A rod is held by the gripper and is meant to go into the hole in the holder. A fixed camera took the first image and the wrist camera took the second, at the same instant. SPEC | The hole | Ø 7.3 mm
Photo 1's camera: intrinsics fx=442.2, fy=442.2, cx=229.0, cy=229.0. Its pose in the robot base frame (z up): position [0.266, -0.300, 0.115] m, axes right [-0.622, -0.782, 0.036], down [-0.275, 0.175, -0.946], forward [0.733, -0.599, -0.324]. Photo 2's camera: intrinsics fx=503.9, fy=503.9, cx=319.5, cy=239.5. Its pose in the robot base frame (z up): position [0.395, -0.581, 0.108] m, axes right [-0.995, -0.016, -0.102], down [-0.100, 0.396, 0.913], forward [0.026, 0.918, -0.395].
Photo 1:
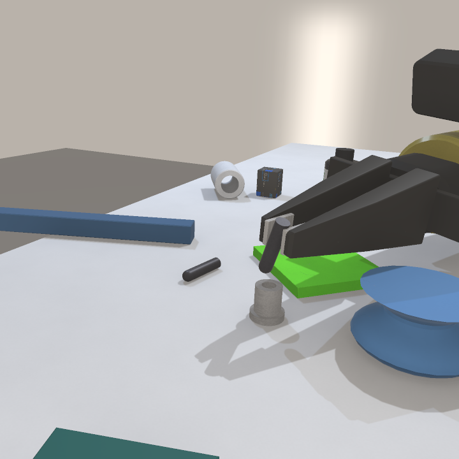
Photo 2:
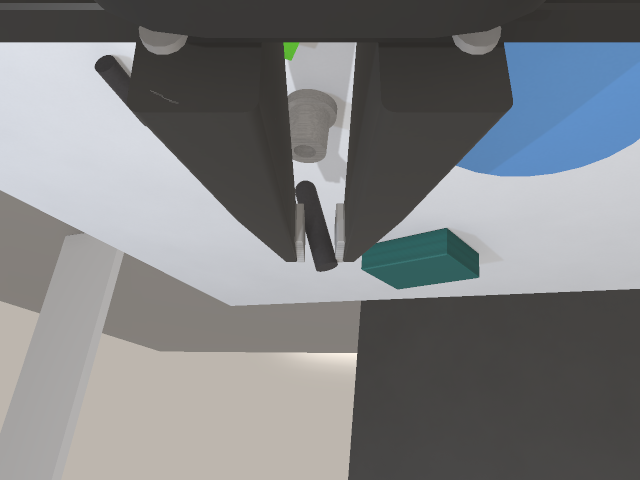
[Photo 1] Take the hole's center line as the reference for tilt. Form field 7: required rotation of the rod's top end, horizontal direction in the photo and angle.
Left, 14°

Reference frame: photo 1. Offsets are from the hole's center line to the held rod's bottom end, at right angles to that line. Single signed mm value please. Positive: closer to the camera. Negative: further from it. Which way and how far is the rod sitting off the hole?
3.5

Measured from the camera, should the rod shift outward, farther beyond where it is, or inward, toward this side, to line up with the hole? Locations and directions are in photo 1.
Outward

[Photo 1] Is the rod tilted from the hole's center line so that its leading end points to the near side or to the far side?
Far side

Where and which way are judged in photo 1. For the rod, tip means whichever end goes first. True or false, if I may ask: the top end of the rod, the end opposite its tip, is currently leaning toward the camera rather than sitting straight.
True
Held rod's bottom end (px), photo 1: (263, 271)
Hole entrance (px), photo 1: (268, 285)
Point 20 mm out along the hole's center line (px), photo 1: (271, 247)
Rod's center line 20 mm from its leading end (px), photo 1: (276, 239)
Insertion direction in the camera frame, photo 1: [-0.04, 0.95, 0.32]
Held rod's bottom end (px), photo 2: (303, 182)
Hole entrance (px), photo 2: (304, 151)
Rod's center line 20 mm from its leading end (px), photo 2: (318, 237)
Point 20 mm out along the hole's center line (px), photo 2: (297, 206)
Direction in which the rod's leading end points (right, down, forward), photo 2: [-0.25, -0.90, 0.37]
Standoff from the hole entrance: 8.8 mm
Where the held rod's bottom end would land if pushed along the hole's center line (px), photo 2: (306, 159)
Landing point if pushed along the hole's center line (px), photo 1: (262, 287)

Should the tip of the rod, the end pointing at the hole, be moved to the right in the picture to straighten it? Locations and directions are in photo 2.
Yes
